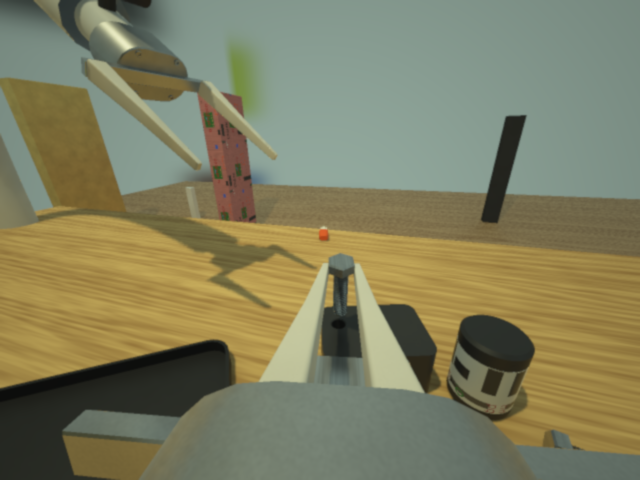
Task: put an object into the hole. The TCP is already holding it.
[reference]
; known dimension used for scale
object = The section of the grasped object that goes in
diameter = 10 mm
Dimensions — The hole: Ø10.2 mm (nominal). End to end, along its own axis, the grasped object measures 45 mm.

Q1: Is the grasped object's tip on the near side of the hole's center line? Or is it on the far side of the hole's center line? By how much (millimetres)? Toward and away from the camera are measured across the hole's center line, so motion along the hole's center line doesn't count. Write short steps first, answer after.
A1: Tip at [339, 311], hole at [338, 323]
Gap along the axis ≈ 10.1 mm
Pushed straight in, it lands at [339, 322]
Its miss has a component of 1.1 px to the far side
Scale that way ≈ 0.94 px/mm
Offset = 1.1 / 0.94 = 1.2 mm
Answer: 1.2 mm to the far side
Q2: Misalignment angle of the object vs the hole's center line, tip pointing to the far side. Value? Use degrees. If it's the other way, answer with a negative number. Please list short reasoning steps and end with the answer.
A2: Tip at [339, 311]
30 mm back along its center line: [340, 278]
If it were straight, that would be at [340, 274]
The difference has a component of 3.9 px to the near side
At about 0.78 px/mm, that's 3.9 / 0.78 = 5.0 mm
Its upper end leans asin(5.0 / 30) = 10° that way, so its tip points to the far side
Answer: +10
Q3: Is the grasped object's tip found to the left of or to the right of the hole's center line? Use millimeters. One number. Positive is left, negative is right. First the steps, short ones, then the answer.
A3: Tip at [339, 311], hole at [338, 323]
Gap along the axis ≈ 10.1 mm
Pushed straight in, it lands at [339, 322]
Its miss has a component of 1.3 px right
Scale that way ≈ 1.38 px/mm
Offset = 1.3 / 1.38 = 0.9 mm
Answer: -0.9
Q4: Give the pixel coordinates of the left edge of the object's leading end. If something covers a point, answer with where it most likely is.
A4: [333, 310]
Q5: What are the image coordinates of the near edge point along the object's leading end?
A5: [339, 316]
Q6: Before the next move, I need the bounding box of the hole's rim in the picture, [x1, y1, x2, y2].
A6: [331, 318, 345, 328]
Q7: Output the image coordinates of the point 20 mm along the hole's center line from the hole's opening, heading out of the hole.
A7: [338, 300]
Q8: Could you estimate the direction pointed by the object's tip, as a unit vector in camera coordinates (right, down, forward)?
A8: [0.03, 0.84, 0.54]
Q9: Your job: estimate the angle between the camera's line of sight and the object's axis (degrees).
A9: 42
